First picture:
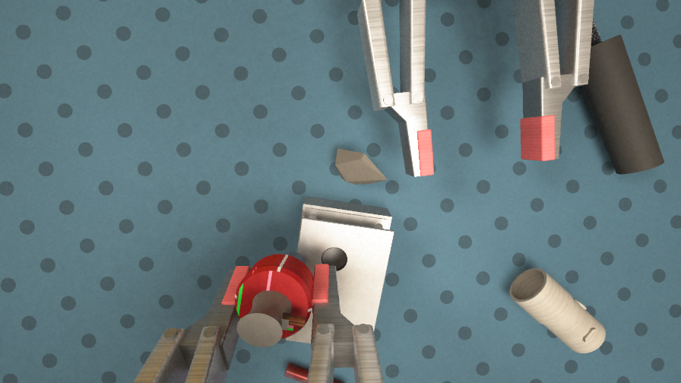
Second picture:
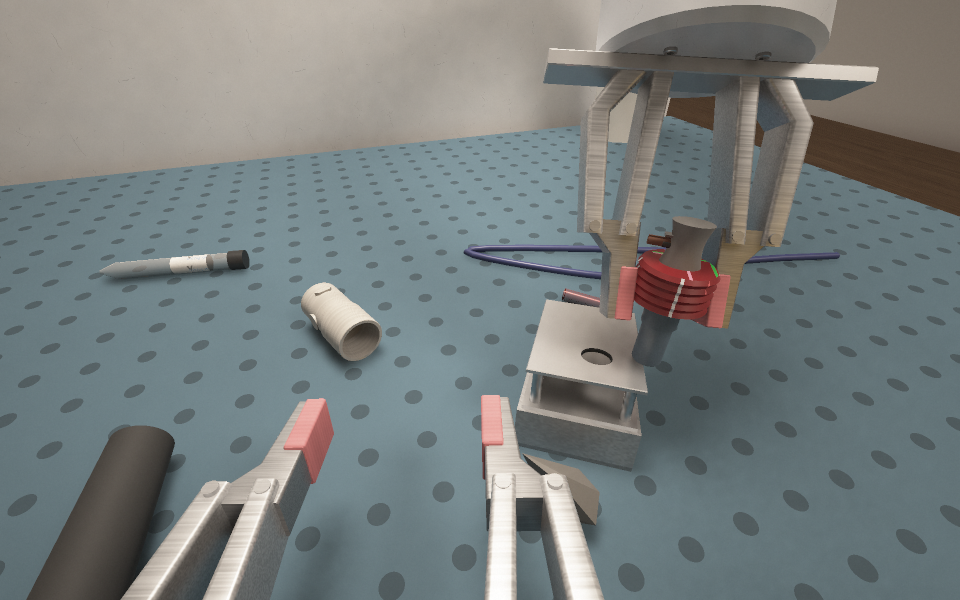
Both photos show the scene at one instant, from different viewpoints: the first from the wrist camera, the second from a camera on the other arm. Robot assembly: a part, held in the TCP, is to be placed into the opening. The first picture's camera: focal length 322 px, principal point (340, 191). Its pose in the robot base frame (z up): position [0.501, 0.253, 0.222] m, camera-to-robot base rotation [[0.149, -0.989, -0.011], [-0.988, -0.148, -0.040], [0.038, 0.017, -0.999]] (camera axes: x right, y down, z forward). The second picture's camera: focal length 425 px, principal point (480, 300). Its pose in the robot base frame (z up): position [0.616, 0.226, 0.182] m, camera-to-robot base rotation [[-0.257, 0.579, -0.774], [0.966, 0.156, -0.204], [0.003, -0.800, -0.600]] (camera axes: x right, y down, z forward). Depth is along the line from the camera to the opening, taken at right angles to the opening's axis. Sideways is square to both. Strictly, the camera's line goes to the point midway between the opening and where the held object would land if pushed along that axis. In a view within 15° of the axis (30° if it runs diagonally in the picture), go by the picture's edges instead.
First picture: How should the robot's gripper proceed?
Tilt the part's back end 3.1° to the right and 4.6° away from the viewer, pivoting on its tip. Move the part 22.7 mm to the right and 5.6 mm toward the viewer. Then guide it straight in.
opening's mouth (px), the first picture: (334, 259)
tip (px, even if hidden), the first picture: (293, 262)
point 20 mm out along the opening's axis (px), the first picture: (333, 276)
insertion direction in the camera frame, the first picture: [-0.01, -0.22, 0.97]
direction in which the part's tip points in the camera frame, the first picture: [0.03, -0.14, 0.99]
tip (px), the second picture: (645, 358)
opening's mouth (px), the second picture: (596, 356)
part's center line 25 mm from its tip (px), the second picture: (661, 314)
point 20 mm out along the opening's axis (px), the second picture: (604, 319)
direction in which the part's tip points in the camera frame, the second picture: [-0.09, 0.86, 0.50]
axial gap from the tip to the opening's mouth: 0.8 mm
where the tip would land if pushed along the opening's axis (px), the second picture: (645, 359)
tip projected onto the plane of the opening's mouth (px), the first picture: (293, 262)

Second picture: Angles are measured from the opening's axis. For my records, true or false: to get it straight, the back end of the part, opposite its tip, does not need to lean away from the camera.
False

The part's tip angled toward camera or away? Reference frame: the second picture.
away

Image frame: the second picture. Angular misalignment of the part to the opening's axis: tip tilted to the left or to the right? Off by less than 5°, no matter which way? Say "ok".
ok

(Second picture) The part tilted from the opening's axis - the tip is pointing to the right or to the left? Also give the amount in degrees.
3.6° left

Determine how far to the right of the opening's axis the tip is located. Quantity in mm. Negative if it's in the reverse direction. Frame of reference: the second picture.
21.8

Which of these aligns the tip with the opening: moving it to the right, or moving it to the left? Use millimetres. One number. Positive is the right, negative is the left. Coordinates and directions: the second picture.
-21.8
